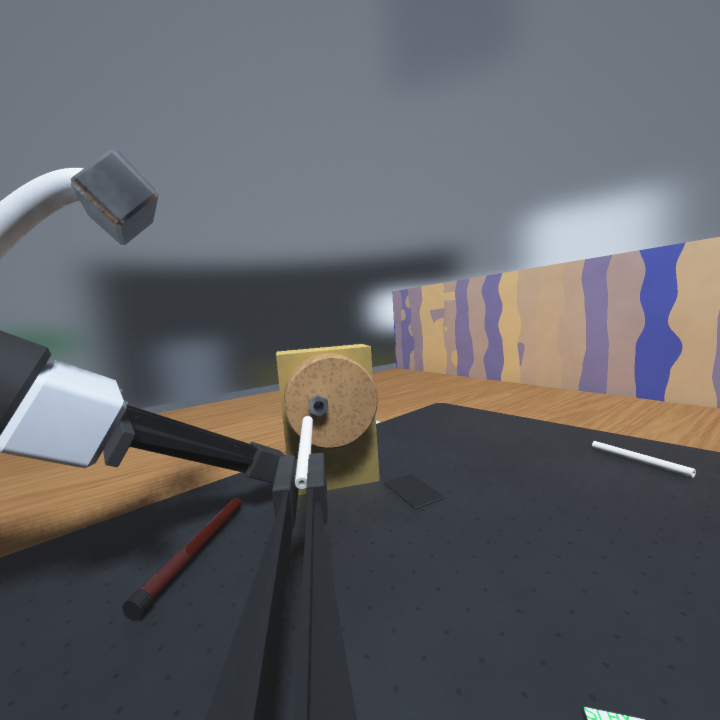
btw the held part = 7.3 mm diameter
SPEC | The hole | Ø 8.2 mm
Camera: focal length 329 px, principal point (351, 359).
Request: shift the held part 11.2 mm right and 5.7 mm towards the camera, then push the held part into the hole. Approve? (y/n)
No. Swing the held part's rear end 9° right and 7° towards the camera, pivoting on its leading end. Then make that move, and push it straight in.

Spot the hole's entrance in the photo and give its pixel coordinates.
(318, 406)

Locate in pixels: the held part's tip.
(307, 420)

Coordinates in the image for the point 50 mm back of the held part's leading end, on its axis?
(304, 458)

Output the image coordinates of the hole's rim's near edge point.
(317, 401)

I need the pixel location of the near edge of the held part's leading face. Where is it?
(306, 416)

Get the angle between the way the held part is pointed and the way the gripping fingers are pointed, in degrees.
0°

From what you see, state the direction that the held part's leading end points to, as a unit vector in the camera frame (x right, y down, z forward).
[-0.09, -0.26, 0.96]

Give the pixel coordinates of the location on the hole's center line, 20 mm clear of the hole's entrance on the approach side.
(321, 413)

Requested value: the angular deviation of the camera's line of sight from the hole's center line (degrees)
15°

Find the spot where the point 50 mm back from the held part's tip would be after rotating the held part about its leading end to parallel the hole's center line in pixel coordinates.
(313, 445)

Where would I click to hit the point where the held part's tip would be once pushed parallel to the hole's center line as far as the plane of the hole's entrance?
(307, 418)
